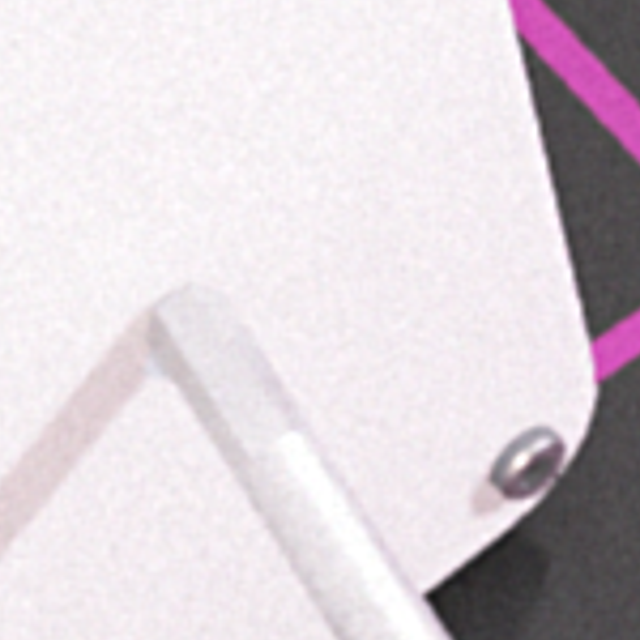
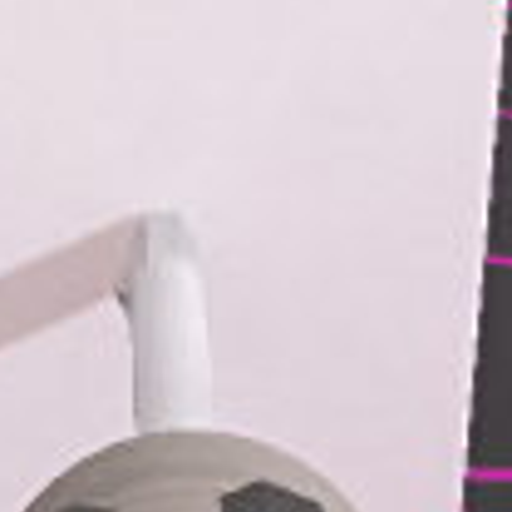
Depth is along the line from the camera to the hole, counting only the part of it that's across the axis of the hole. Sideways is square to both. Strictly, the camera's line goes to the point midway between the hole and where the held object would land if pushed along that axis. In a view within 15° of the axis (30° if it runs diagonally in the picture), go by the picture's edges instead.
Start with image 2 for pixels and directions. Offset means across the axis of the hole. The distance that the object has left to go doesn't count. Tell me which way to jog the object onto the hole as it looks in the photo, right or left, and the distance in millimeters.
Left, 2.1 millimeters

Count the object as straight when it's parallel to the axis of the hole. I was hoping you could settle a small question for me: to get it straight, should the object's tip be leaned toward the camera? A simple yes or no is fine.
Yes

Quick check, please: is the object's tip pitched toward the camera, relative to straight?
No

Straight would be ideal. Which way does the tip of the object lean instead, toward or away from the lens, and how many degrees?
Away from the lens, 6°

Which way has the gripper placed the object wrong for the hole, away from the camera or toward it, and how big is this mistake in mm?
Toward the camera, 2.4 mm.

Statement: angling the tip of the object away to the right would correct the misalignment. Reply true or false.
false

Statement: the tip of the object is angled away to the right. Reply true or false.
true

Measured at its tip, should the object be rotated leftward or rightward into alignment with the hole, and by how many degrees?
Leftward, 8°
